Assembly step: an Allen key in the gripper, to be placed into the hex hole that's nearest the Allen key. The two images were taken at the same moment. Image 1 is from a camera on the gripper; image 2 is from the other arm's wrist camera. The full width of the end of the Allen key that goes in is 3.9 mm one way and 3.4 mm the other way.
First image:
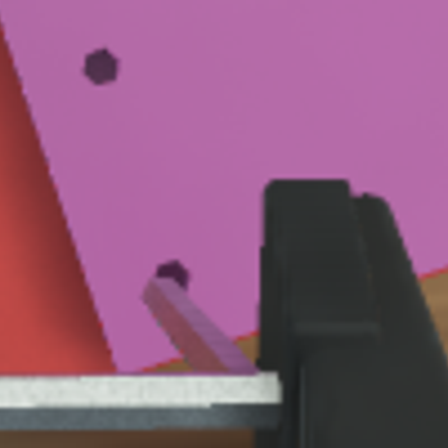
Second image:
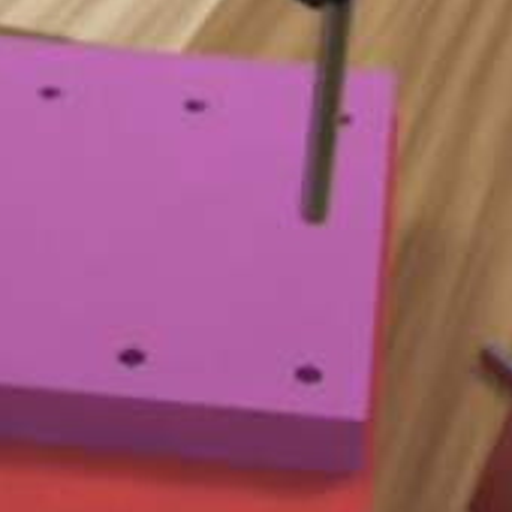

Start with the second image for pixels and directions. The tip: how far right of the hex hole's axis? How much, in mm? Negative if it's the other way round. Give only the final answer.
-0.8
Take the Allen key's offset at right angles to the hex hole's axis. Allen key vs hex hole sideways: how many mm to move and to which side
0.8 mm, right
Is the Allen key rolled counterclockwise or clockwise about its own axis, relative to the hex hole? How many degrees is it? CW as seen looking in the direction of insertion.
Unclear from this view: somewhere between 28° clockwise and 1° counterclockwise. A closer look or another angle would help.
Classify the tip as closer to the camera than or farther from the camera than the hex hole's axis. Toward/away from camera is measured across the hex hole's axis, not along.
closer
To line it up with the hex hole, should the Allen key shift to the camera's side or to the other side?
the other side
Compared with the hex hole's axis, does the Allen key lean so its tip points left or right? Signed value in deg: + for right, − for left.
-2
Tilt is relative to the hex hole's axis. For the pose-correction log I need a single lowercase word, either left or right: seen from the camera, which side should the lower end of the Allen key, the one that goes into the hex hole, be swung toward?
right
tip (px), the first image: [160, 295]
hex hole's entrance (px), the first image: [171, 279]
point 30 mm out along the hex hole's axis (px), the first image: [194, 295]
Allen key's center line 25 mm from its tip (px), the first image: [184, 324]
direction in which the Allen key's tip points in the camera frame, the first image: [0.00, -0.10, 0.99]
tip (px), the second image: [313, 218]
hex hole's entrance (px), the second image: [308, 374]
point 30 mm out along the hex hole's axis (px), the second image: [322, 183]
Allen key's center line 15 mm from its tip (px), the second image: [325, 117]
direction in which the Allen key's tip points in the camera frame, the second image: [-0.09, 0.91, 0.41]
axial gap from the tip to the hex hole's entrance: 26.4 mm
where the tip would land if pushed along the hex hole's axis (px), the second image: [301, 386]
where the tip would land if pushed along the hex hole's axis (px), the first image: [143, 281]
